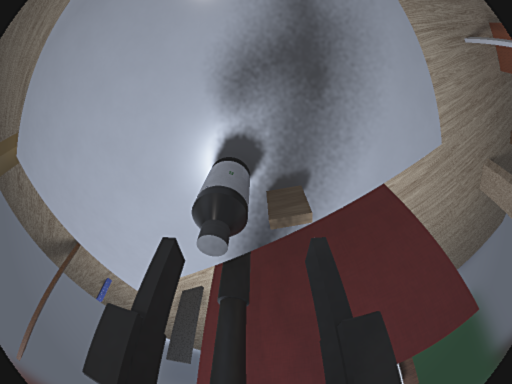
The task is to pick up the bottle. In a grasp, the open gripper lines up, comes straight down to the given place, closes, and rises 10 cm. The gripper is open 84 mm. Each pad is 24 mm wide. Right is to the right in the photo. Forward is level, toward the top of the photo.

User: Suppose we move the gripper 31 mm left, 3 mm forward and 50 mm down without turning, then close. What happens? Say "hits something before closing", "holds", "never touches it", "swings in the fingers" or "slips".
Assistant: never touches it

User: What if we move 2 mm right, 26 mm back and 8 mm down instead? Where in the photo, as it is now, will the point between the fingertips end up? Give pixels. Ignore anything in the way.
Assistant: [247, 264]

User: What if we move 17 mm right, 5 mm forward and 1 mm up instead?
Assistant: [269, 246]

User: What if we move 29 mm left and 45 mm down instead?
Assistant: [211, 209]

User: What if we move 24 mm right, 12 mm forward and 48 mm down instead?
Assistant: [275, 195]

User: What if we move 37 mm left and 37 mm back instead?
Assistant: [199, 278]

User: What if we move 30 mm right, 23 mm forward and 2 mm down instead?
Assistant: [292, 223]

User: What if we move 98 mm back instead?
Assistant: [247, 309]

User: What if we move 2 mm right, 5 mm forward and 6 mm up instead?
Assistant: [245, 254]
